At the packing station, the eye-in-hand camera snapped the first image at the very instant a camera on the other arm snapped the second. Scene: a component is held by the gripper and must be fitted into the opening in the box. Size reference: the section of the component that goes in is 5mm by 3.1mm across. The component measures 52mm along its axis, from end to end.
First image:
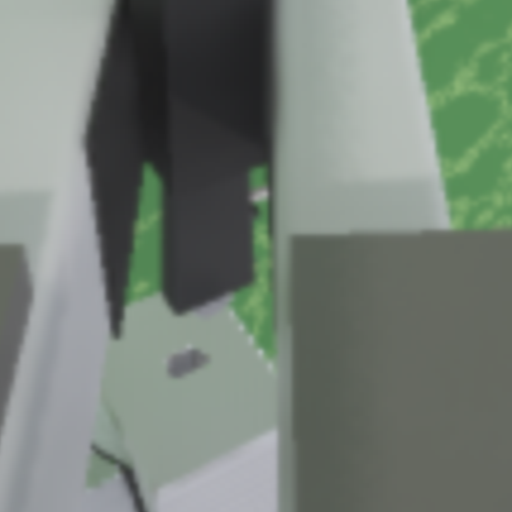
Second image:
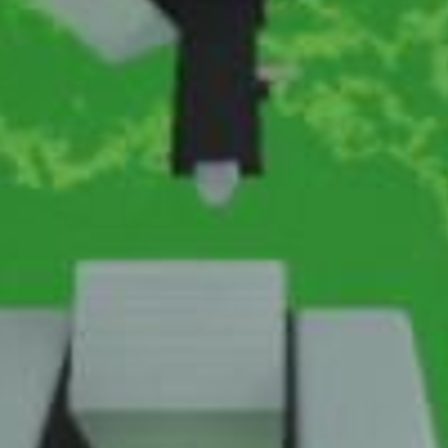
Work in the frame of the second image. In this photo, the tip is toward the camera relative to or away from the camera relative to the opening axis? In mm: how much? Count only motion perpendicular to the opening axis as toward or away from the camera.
4 mm toward

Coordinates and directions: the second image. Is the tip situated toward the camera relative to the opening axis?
yes

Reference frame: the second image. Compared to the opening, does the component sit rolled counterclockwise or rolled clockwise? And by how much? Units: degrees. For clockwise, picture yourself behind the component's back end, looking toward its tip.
Unclear from this view: probably between 21° clockwise and 14° counterclockwise. I'd look again from closer, or from another side.

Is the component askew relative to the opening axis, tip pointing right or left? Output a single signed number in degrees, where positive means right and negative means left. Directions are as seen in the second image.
0

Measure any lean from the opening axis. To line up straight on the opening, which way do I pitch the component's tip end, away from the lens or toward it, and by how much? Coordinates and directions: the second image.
Toward the lens, 3°

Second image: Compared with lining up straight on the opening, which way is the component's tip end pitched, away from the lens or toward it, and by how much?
Away from the lens, 3°
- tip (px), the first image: [208, 311]
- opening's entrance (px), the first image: [185, 361]
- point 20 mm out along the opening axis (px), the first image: [177, 245]
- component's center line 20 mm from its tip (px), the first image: [206, 190]
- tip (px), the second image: [216, 206]
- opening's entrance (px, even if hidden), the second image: [200, 314]
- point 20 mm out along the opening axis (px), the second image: [203, 156]
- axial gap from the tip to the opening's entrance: 12 mm
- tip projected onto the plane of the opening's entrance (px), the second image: [214, 301]
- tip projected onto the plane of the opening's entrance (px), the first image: [212, 376]

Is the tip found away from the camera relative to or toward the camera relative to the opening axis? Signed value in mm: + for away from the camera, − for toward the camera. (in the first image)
-3

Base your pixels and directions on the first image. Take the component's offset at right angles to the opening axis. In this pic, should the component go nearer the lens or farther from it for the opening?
Farther
